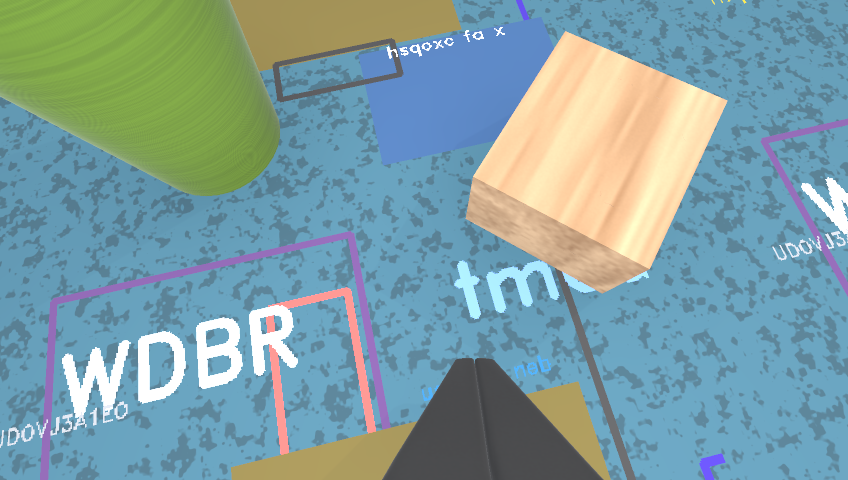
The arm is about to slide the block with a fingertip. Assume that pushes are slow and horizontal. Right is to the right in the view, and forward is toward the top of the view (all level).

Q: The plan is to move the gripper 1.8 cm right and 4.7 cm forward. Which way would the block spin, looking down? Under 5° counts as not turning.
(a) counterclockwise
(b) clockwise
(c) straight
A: b
